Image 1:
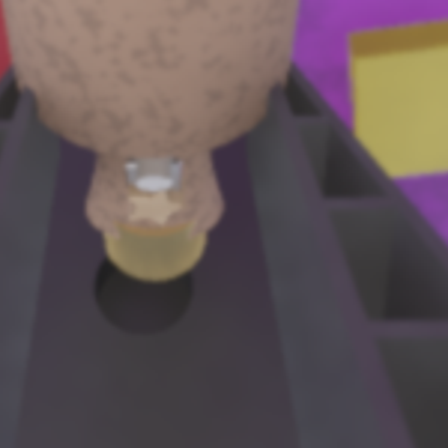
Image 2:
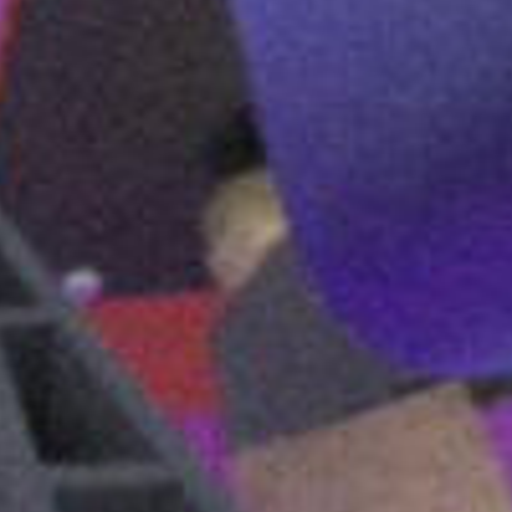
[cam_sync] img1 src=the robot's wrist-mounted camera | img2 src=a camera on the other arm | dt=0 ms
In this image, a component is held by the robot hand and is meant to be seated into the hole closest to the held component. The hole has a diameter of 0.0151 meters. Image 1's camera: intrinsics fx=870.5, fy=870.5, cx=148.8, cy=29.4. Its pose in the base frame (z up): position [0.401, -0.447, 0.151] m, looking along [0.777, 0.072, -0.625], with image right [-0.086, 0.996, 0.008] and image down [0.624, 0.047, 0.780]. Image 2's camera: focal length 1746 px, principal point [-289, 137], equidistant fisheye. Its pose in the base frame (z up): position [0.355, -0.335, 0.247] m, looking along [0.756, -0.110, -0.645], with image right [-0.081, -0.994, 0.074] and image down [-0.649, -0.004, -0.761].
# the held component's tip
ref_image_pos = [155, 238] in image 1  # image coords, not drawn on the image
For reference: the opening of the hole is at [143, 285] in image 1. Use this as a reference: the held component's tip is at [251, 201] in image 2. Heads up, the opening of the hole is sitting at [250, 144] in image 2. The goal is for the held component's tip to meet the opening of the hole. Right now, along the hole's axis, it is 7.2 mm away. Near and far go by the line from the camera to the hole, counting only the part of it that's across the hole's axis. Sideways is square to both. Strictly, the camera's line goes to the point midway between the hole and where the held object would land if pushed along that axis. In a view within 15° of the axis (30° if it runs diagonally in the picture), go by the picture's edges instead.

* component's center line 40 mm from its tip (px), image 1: [151, 40]
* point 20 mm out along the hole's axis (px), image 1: [141, 226]
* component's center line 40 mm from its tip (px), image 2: [353, 446]
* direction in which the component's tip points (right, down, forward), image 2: [-0.16, -0.76, 0.63]
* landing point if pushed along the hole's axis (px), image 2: [231, 167]
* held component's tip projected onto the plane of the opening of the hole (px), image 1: [155, 259]
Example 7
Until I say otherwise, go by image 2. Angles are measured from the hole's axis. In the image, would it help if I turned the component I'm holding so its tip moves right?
No
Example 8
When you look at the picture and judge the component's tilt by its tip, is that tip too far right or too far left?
The tip is too far right.
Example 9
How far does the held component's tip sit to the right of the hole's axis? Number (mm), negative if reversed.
-4.0
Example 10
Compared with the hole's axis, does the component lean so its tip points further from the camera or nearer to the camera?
nearer
